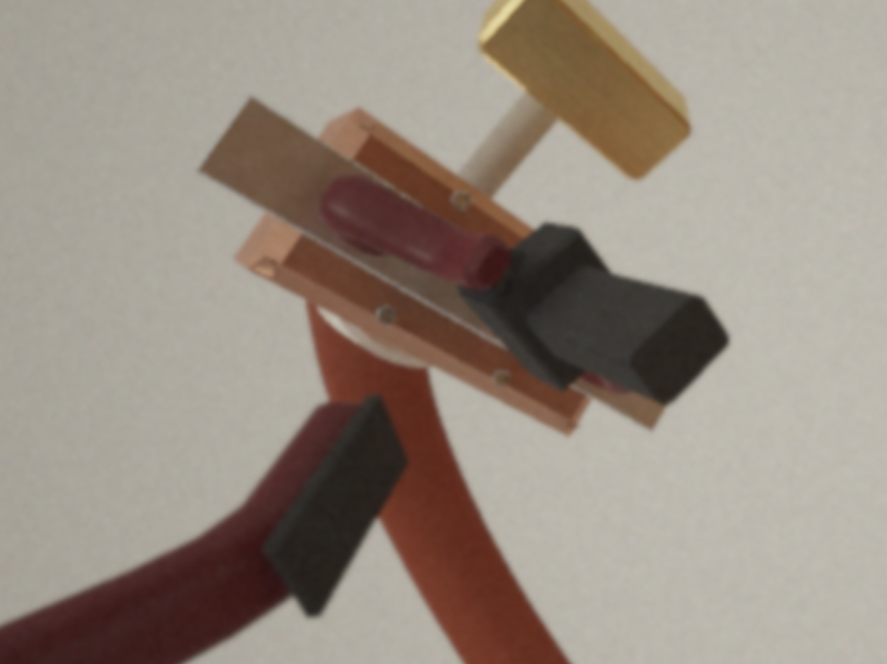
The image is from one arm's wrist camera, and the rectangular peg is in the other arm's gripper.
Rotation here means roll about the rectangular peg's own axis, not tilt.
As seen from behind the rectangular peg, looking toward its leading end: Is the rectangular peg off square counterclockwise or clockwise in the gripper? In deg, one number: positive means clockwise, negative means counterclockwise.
-17
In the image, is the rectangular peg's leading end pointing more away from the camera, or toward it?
Toward
